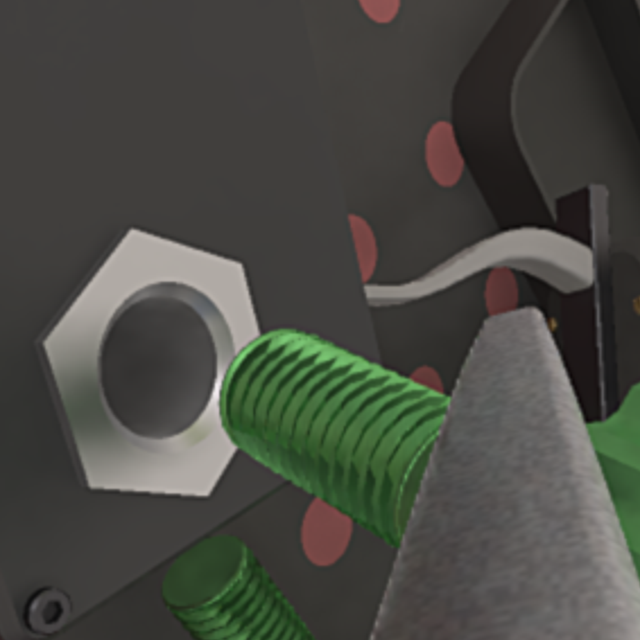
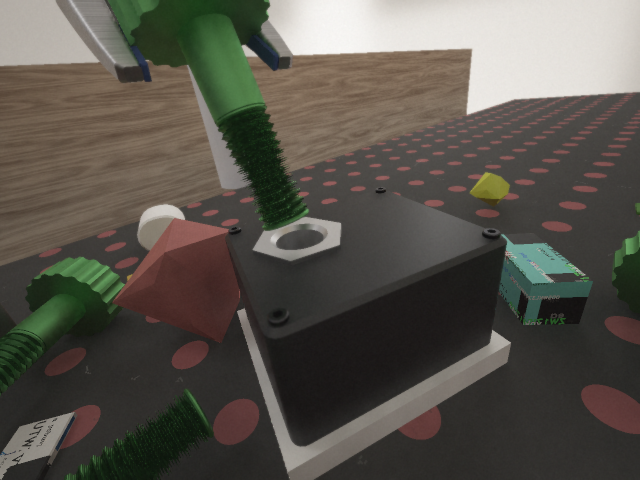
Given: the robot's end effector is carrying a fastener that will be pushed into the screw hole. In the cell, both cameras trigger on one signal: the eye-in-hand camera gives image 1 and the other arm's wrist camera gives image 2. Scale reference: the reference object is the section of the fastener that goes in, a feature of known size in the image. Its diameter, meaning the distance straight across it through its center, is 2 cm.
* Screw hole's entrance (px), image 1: (171, 367)
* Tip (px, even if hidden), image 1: (275, 390)
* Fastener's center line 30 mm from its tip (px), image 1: (399, 458)
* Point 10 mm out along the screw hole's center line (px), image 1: (218, 369)
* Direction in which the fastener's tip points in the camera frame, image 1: [-0.67, -0.26, 0.70]
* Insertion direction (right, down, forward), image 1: [-0.83, -0.01, 0.56]
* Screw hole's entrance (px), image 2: (299, 235)
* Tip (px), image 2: (286, 221)
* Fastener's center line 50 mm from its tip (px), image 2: (231, 93)
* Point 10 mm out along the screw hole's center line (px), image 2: (295, 214)
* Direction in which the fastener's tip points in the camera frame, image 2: [0.37, 0.90, 0.21]
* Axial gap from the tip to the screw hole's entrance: 12 mm
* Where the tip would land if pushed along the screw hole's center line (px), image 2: (291, 247)
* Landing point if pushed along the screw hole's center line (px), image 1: (221, 387)
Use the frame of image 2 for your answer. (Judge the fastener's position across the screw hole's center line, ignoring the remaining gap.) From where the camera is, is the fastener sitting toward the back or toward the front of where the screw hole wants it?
front
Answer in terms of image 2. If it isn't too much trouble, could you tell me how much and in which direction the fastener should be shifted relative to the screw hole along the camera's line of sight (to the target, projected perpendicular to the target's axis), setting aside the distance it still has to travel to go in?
9 mm away from the camera
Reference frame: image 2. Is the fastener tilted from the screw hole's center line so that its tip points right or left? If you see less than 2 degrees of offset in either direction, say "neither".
Right
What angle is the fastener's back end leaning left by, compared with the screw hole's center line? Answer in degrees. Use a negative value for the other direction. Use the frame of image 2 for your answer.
+13
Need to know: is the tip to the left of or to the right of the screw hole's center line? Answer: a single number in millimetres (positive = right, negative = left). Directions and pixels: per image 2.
-4
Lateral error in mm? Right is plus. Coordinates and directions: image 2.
-4 mm
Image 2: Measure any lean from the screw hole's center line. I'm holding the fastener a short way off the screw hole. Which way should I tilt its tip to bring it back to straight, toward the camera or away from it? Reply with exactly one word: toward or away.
away
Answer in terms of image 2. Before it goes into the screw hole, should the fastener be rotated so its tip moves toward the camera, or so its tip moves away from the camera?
It should be rotated so its tip moves away from the camera.
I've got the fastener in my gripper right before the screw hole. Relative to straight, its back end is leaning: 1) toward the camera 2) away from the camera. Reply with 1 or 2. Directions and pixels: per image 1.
1
